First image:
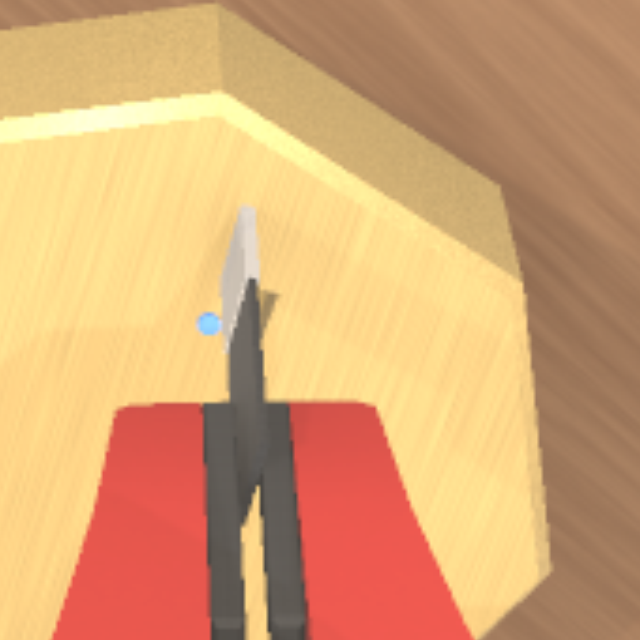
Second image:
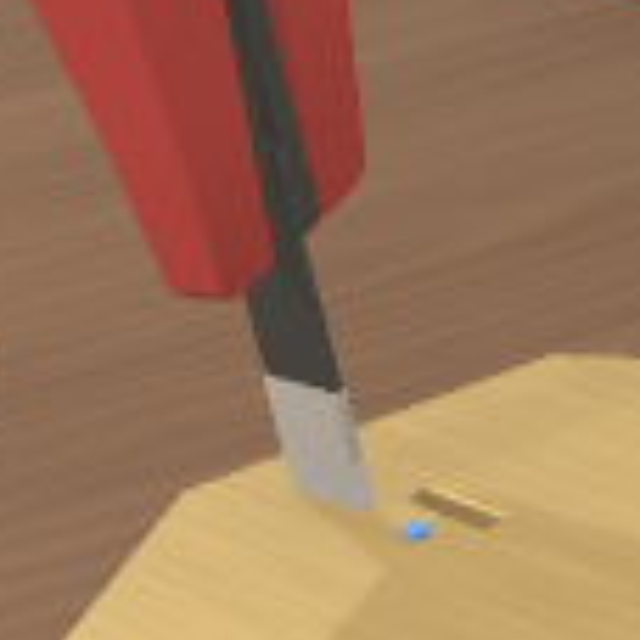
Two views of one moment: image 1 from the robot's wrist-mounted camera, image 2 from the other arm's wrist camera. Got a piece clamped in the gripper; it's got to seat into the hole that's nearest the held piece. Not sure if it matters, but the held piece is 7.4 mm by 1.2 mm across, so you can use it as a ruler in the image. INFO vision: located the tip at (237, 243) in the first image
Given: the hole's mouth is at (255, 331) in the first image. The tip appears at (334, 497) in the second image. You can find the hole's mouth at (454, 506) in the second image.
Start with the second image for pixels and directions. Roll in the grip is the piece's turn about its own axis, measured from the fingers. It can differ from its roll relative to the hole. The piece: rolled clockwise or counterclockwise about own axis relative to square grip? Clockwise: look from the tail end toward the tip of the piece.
Clockwise
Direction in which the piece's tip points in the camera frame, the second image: [0.17, 0.88, 0.44]

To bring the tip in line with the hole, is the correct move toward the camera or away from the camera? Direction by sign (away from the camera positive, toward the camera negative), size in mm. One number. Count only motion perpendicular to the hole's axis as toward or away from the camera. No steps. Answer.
-4

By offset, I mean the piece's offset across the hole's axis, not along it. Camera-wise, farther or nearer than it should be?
Farther
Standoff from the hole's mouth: 0 mm
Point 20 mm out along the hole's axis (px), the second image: (406, 267)

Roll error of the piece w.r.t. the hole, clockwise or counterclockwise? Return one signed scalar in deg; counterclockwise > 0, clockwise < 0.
+1.8
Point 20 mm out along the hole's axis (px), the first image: (267, 499)
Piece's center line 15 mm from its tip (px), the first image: (244, 356)
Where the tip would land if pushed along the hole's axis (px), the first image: (237, 240)
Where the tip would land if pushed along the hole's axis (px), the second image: (335, 501)
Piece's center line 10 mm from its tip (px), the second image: (303, 381)
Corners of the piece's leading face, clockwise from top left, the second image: (294, 490), (305, 482), (375, 504), (364, 512)

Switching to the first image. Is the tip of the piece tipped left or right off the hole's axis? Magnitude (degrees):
Right, 0.2°
